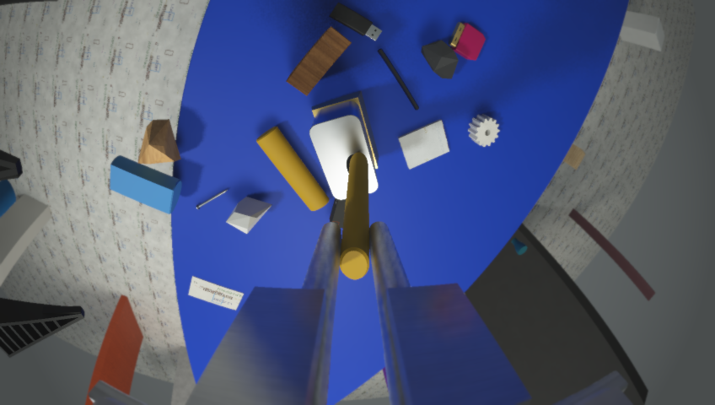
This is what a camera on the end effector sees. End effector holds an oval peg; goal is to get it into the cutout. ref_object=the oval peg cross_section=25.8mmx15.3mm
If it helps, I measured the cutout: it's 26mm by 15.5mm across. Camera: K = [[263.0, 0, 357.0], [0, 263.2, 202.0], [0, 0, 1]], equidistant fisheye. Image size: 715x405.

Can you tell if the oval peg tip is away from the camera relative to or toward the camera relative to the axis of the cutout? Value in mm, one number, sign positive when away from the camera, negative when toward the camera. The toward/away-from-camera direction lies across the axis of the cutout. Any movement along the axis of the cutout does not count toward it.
-3.7

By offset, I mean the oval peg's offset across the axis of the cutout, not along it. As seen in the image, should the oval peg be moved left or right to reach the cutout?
Left

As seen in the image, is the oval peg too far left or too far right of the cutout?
Too far right

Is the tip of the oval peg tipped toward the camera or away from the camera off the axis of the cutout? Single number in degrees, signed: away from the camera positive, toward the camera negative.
-0.7

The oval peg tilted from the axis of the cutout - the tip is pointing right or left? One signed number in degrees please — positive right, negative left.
2.7

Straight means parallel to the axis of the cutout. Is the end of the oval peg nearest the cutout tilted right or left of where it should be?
right

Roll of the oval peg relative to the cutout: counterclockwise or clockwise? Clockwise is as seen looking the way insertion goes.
clockwise

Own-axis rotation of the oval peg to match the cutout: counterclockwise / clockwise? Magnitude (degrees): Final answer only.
counterclockwise, 14.9°
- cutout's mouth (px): [356, 168]
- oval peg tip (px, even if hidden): [359, 165]
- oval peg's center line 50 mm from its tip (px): [357, 203]
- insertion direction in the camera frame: [-0.02, -0.59, 0.80]
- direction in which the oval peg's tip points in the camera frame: [0.03, -0.60, 0.80]
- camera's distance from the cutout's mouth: 21.9 cm
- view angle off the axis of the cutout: 29.0°
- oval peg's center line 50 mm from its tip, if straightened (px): [360, 202]
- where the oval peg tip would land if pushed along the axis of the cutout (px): [358, 164]
